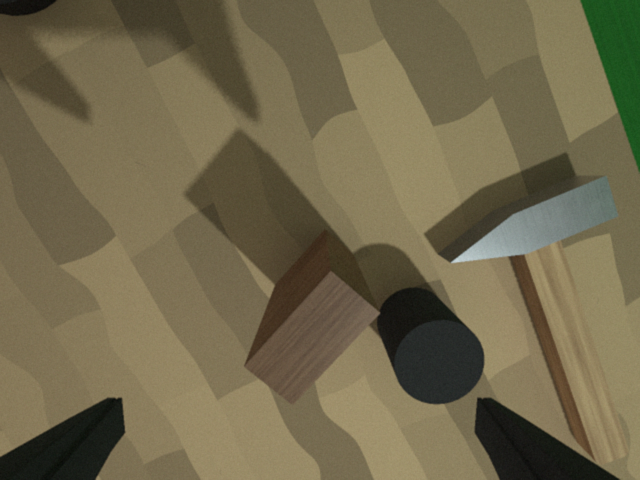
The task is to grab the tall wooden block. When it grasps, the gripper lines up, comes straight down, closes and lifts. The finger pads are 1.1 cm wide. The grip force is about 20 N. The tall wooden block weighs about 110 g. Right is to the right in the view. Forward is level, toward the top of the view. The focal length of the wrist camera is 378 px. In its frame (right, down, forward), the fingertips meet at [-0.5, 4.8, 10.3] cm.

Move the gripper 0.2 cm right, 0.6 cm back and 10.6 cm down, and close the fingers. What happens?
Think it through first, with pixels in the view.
Open fingertips: [225, 305] and [399, 305]
Their height above the table: 7.3 cm
Way in: clear.
The fingers overlap it by 4.9 cm from their tips.
Width at the pads: 3.1 cm
Once gripped, the pads press on it about 5° from head-on.
Weight: about 110 g
Center of mass: [312, 295], 0.2 cm horizontally from the middle of where it's gripped
The pads can hold that.
Answer: It's held firmly, and lifts cleanly.
